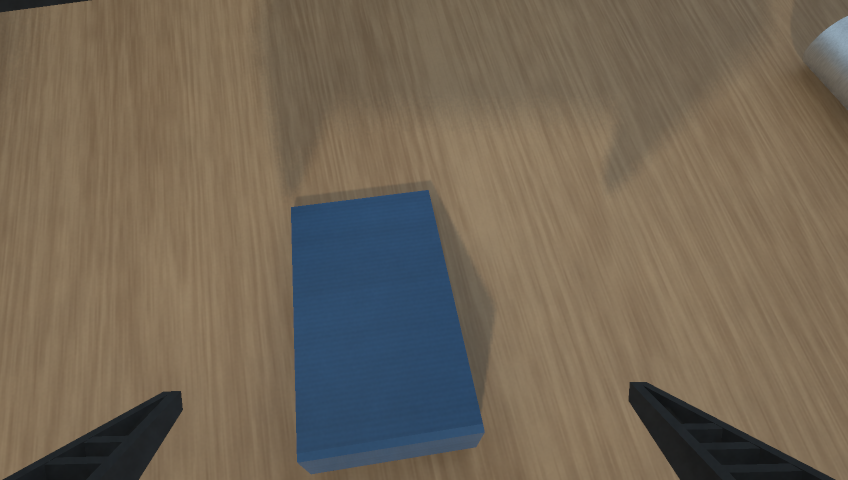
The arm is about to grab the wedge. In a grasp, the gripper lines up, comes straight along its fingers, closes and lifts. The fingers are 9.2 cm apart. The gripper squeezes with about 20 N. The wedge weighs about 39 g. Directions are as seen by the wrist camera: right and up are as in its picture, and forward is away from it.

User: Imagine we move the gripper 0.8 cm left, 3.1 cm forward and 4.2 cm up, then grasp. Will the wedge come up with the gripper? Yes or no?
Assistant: No

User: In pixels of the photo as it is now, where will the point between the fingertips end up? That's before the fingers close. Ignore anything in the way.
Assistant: (381, 203)

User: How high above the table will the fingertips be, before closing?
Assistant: 3.4 cm

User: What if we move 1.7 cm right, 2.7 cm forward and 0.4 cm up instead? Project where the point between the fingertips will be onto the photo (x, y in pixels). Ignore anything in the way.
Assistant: (480, 353)
